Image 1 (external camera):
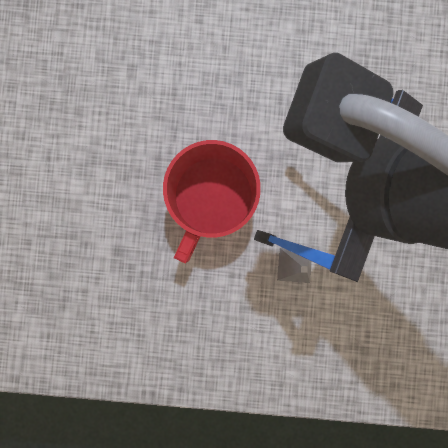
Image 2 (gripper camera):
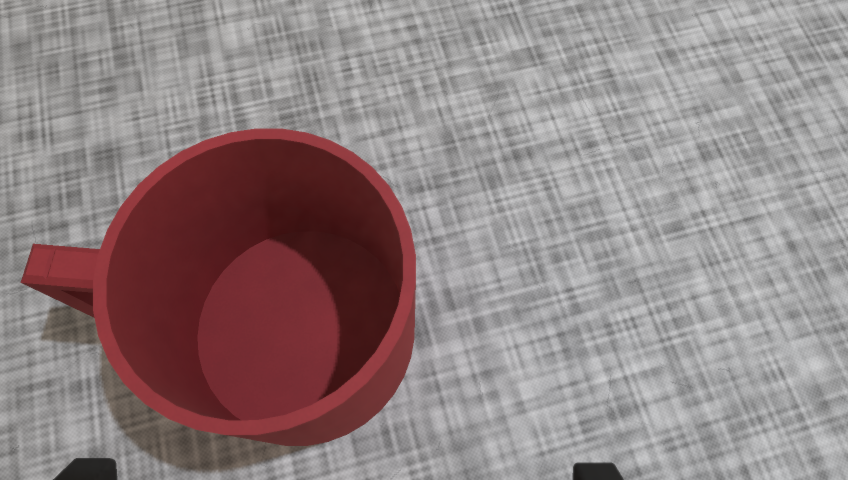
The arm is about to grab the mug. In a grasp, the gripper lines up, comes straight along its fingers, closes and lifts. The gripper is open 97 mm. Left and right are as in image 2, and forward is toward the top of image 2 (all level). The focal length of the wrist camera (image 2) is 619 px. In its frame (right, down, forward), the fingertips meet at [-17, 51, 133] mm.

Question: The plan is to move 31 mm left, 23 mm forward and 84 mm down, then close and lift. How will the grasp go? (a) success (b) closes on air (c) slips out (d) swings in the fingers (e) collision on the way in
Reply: c

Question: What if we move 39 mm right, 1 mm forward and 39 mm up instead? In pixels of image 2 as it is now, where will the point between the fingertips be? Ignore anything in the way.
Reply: [568, 472]
